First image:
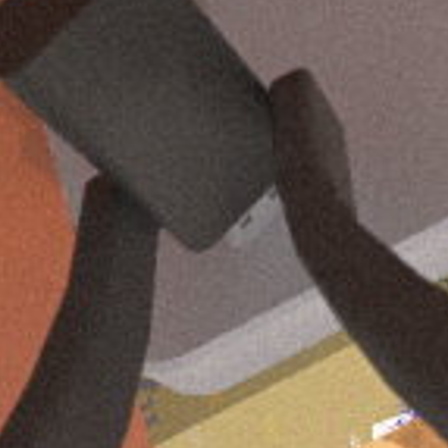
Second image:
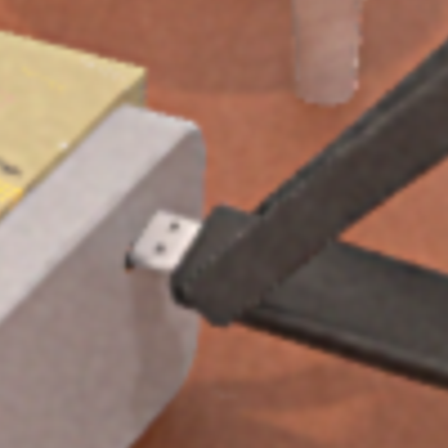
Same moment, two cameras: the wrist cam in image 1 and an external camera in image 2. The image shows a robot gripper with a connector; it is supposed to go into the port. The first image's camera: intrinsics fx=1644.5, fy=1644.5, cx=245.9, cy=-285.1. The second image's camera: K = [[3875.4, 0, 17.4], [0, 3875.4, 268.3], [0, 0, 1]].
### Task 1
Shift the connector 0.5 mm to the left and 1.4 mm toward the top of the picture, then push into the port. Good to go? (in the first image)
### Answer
Not yet. Tilt the connector's back end 2.7° to the left, pivoting on its leading end. Twist it 20.7° clockwise, as seen from its back end. Then make that move, and push it straight in.
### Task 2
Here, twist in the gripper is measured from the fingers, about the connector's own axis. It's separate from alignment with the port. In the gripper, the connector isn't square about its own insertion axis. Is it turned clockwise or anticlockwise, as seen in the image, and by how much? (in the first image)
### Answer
anticlockwise, 20.7°
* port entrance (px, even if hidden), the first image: [260, 196]
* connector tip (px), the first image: [264, 209]
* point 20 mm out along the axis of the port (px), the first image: [169, 118]
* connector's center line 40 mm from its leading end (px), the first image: [84, 22]
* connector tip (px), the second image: [144, 236]
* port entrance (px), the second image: [141, 246]
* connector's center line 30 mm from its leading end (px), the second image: [366, 306]
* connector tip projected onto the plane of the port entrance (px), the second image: [141, 236]
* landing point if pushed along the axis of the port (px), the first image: [265, 211]
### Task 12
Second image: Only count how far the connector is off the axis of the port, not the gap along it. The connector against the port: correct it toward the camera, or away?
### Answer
away
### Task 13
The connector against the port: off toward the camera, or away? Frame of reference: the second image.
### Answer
toward the camera
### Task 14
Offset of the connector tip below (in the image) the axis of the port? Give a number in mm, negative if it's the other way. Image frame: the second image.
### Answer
-1.3
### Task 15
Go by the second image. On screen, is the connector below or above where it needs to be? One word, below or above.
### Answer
above
